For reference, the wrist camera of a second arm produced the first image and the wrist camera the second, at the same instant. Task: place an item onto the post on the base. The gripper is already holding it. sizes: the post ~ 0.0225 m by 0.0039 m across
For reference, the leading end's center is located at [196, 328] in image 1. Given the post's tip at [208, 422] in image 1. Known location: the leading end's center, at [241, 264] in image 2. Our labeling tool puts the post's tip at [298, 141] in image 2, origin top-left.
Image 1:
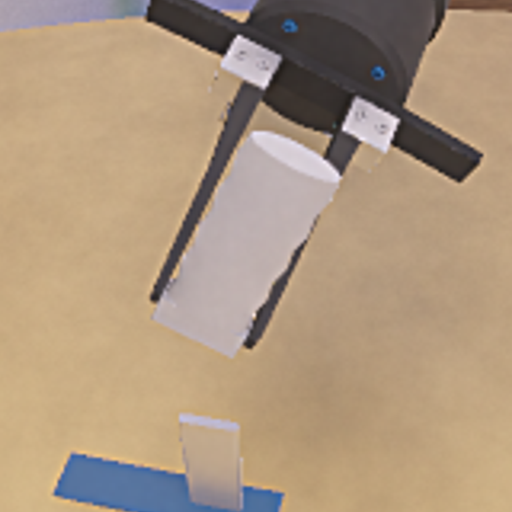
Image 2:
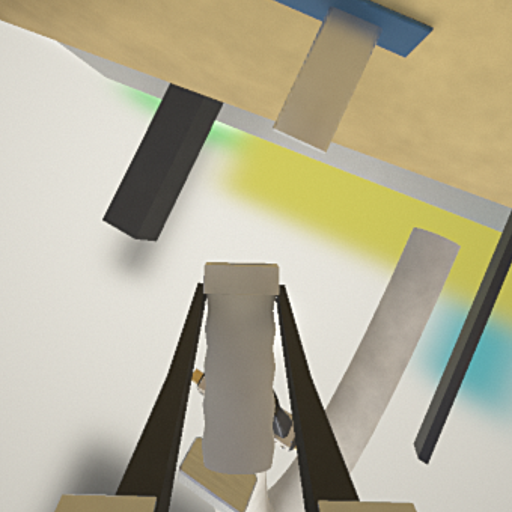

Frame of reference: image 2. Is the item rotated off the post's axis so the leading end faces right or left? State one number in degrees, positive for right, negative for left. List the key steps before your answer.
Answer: Leading end at [241, 264]
50 mm back along its center line: [239, 400]
If it were straight, that would be at [184, 385]
The difference has a component of 55.6 px right
At about 2.71 px/mm, that's 55.6 / 2.71 = 20.5 mm
Its tail end leans asin(20.5 / 50) = 24° that way, so its leading end points left
Answer: -24
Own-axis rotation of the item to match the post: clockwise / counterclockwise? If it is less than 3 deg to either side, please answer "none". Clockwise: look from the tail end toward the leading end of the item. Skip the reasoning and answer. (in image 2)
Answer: none
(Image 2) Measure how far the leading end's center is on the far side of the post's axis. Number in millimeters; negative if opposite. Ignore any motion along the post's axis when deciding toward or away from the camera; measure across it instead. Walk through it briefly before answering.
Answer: Image 2: leading end at [241, 264], post at [298, 141]
Image 1: leading end at [196, 328], post at [208, 422]
Let g be the gap along the axis, d the offset away from image 2's camera, and s the offset to the right in image 2
s ≈ 0.1 mm
In image 2 it looks 51.5 mm out along the axis: 0.98 g + 0.22 d = 51.5
In image 1 it looks 28.8 mm out along the axis: 0.63 g - 0.74 d - 0.23 s = 28.8
Solving: g = 51.5 mm, d = 4.9 mm
Answer: 4.9
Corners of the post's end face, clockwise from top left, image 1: [180, 412], [239, 423], [237, 431], [177, 421]
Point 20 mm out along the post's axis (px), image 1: [205, 385]
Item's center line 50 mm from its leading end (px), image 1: [260, 216]
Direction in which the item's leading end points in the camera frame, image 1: [-0.39, 0.55, 0.74]
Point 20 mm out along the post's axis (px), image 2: [276, 188]
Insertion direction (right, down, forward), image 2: [0.43, -0.90, 0.06]
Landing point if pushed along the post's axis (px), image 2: [297, 143]
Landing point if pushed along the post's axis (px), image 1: [205, 432]
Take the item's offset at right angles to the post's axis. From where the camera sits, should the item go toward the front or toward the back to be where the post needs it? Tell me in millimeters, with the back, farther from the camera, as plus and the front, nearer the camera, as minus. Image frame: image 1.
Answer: +4.7 mm
